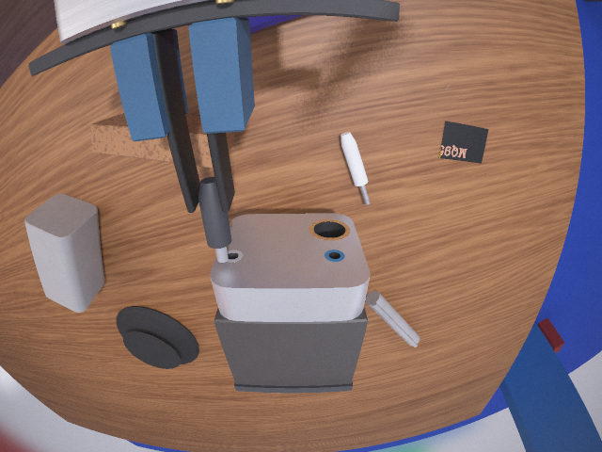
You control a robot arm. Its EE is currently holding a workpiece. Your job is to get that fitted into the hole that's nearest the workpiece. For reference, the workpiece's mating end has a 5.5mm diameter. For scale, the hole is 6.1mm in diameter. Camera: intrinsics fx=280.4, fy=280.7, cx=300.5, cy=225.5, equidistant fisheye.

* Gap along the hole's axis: 0.002 m
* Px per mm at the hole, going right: 2.0
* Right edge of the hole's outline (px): (238, 255)

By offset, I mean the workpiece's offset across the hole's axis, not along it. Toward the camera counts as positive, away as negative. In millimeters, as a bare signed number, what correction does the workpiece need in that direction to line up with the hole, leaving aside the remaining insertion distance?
-6
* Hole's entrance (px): (232, 256)
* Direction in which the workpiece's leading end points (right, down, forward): [0.00, 0.86, 0.51]
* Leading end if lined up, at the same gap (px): (232, 252)
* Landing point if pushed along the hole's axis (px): (223, 264)
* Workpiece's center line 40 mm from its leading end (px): (209, 182)
